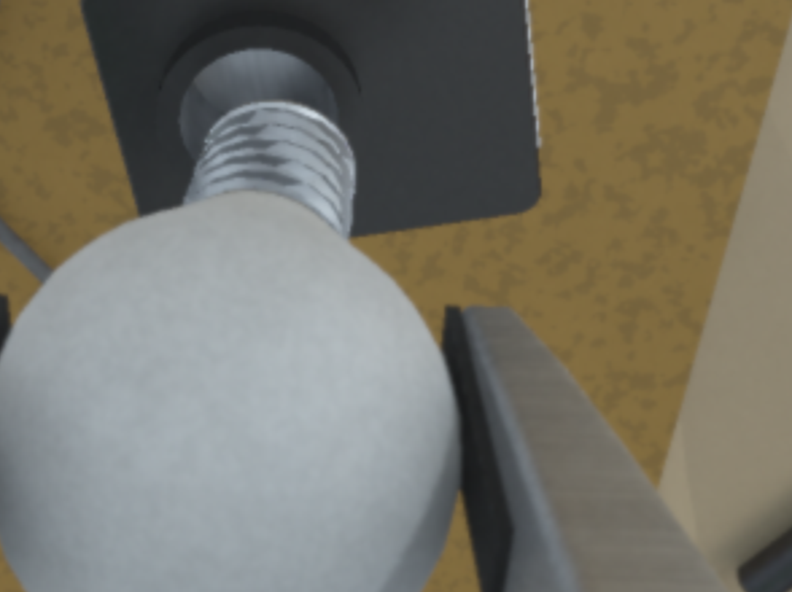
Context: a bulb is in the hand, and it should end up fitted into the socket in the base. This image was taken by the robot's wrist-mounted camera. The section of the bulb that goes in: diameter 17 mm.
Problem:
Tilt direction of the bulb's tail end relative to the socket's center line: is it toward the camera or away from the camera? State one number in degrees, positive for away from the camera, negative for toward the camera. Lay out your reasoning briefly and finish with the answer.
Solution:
Leading end at (278, 161)
50 mm back along its center line: (193, 558)
If it were straight, that would be at (283, 521)
The difference has a component of 46.6 px away from the camera
At about 10.05 px/mm, that's 46.6 / 10.05 = 4.6 mm
Its tail end leans asin(4.6 / 50) = 5° that way, so its leading end points toward the camera
Answer: 5
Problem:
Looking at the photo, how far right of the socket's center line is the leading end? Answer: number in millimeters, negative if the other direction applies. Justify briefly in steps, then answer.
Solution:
Leading end at (278, 161), socket at (258, 121)
Gap along the axis ≈ 6.3 mm
Pushed straight in, it lands at (277, 133)
Its miss has a component of 19.1 px right
Scale that way ≈ 8.95 px/mm
Offset = 19.1 / 8.95 = 2.1 mm
Answer: 2.1
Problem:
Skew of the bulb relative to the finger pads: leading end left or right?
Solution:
Right
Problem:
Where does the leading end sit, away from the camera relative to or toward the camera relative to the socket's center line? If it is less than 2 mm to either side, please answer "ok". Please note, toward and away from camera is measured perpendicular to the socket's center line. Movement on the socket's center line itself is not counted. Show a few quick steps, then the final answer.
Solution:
Leading end at (278, 161), socket at (258, 121)
Gap along the axis ≈ 6.3 mm
Pushed straight in, it lands at (277, 133)
Its miss has a component of 11.8 px away from the camera
Scale that way ≈ 7.86 px/mm
Offset = 11.8 / 7.86 = 1.5 mm
Answer: ok
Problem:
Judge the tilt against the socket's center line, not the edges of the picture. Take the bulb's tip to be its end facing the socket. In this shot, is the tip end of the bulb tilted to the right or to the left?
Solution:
It's tilted to the right.
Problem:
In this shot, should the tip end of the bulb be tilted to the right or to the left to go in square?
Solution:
It should be tilted to the left.
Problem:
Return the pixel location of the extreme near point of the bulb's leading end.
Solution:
(277, 101)
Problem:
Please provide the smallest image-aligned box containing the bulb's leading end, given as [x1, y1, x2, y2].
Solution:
[208, 101, 350, 218]
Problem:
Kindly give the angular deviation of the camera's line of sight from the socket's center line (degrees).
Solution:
28°
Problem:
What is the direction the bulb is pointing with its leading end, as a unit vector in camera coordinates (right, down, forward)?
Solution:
[0.20, -0.56, 0.81]
